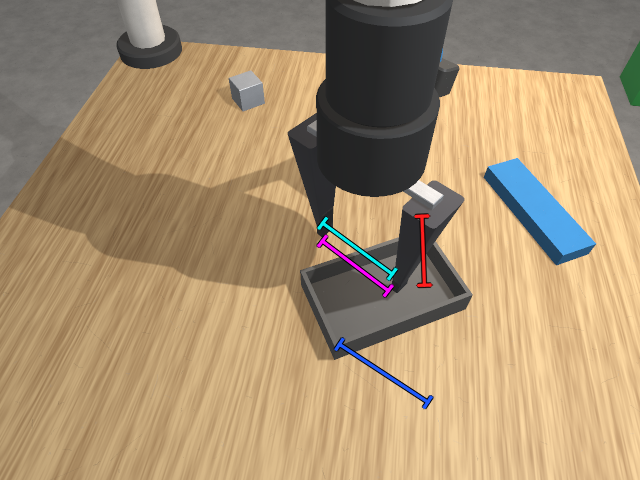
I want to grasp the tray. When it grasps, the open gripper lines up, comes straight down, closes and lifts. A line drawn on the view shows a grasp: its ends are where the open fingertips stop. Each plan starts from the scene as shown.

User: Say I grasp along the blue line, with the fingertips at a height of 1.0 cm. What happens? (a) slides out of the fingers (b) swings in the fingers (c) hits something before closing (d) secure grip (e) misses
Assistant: c

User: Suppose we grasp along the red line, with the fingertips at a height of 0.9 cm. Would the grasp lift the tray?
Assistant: Yes.

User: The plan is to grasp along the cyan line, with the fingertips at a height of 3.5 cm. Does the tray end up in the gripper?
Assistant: No.
